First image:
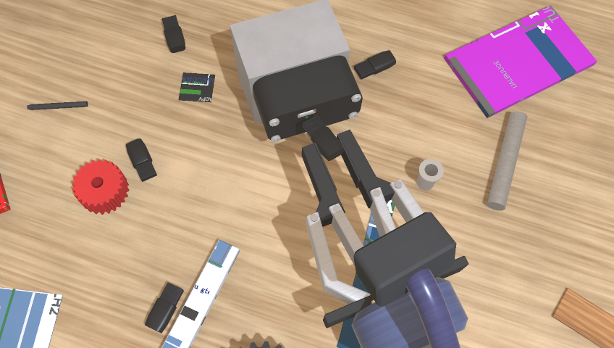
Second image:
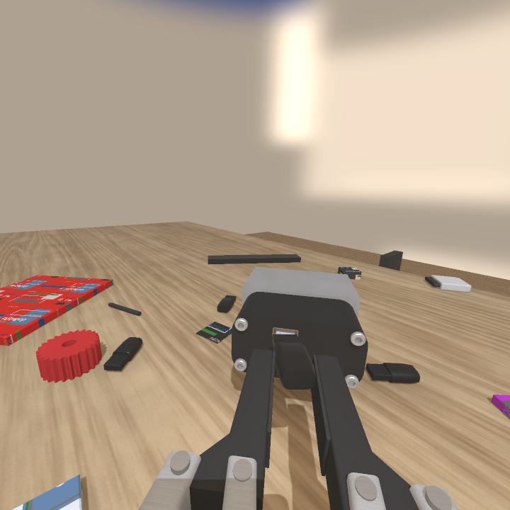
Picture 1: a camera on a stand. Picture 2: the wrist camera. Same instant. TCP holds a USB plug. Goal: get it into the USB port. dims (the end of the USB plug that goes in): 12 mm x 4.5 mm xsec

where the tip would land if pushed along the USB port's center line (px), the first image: [306, 112]
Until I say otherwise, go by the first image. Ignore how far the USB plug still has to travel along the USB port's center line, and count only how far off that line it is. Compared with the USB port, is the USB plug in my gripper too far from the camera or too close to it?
It's too close to the camera.
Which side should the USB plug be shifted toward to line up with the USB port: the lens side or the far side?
the far side
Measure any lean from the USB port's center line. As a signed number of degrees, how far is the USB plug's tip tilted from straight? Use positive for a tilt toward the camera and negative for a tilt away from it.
-3.4°
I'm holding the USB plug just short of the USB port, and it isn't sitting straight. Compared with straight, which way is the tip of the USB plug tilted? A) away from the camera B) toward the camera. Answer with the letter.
A
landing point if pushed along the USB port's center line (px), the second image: [285, 331]
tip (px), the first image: [309, 120]
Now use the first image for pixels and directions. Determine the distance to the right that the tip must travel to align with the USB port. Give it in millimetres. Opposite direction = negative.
-0.3
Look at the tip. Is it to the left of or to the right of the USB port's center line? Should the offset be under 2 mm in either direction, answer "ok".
ok
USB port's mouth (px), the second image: [285, 333]
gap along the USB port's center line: 6.5 mm
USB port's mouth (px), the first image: [306, 113]
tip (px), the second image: [284, 338]
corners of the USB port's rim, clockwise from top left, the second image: [273, 327], [297, 330], [297, 339], [273, 336]
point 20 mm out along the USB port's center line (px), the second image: [282, 358]
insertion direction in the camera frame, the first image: [-0.32, -0.87, 0.36]
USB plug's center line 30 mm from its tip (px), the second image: [298, 377]
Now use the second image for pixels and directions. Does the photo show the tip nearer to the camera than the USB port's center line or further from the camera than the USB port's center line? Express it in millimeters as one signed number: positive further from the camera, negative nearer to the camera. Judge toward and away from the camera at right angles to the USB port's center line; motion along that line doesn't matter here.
-1.4
